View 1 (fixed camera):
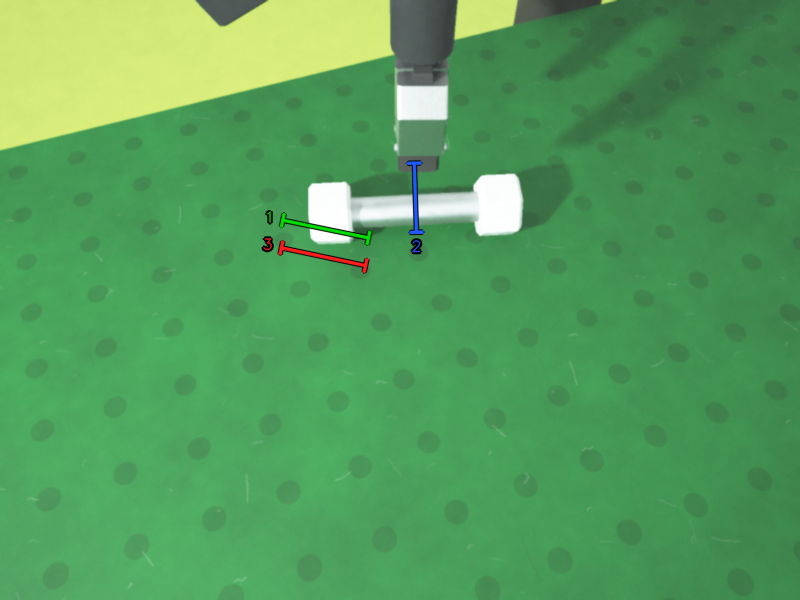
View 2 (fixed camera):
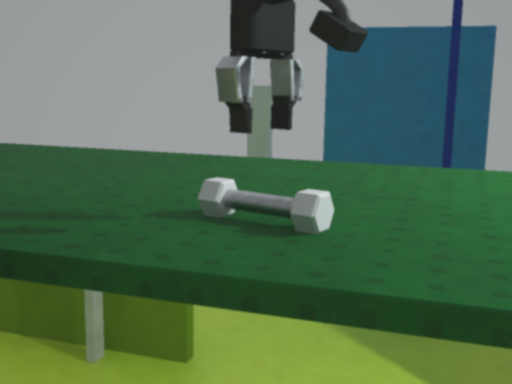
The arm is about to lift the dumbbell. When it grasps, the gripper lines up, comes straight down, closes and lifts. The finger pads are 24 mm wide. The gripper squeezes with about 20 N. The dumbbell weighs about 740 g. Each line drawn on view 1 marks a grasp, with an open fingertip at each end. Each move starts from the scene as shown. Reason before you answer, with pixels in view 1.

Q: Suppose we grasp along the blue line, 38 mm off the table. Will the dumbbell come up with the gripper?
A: Open fingertips: (414, 163) and (416, 232)
Way in: clear.
Between the pads: nothing. They close 4 mm short of it.
Answer: No

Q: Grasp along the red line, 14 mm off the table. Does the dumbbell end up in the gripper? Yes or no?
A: Open fingertips: (281, 247) and (365, 265)
Way in: clear.
The fingers overlap it by 16 mm from their tips.
They meet a corner or a slope.
That's too steep for friction to hold.
Answer: No
